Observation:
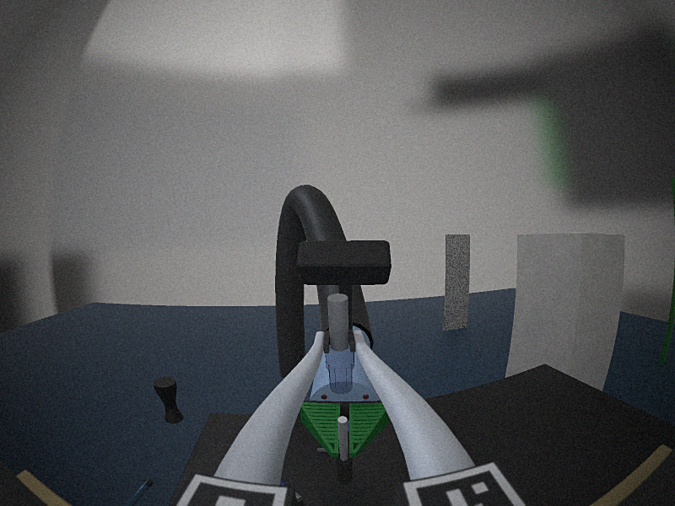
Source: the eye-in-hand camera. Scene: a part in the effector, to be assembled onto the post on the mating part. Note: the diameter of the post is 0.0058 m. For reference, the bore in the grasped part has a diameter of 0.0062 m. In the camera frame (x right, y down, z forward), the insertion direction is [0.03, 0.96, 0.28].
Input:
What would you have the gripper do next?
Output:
It's lined up and straight, so guide it straight on.
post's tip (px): [342, 419]
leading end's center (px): [341, 387]
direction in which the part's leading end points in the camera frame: [0.03, 0.96, 0.28]
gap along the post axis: 29 mm
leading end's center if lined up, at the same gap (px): [341, 387]
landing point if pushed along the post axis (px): [342, 419]
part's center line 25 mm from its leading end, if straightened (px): [339, 351]
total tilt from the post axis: 0°
